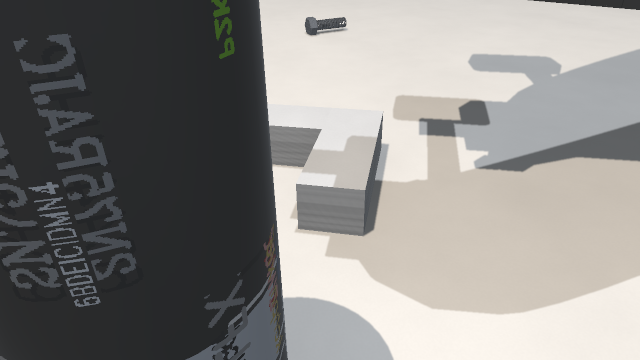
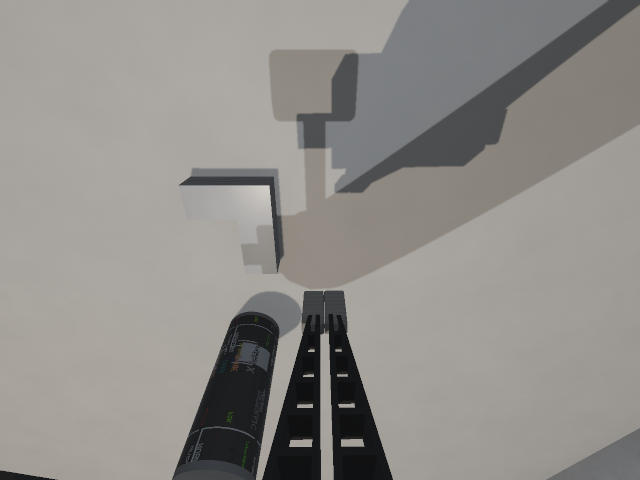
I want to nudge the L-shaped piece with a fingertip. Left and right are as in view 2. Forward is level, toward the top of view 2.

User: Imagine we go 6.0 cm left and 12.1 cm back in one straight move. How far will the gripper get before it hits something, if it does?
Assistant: About 11.4 cm
